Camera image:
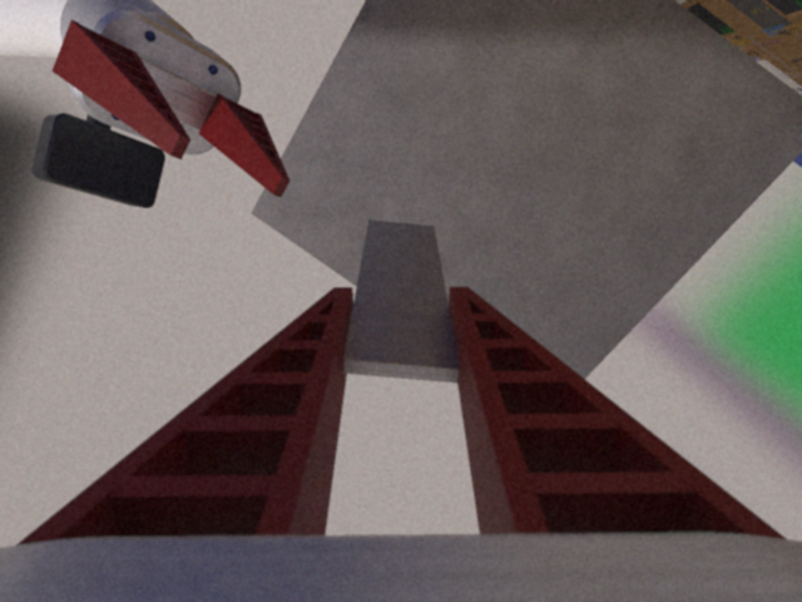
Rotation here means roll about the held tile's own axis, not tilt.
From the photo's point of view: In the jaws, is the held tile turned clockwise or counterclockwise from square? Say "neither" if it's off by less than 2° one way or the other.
Clockwise
